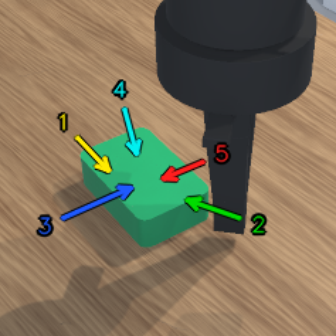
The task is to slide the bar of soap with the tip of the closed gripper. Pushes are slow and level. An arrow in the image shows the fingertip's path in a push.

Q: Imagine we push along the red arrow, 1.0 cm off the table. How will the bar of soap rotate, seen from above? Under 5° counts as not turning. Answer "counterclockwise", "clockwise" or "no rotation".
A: no rotation
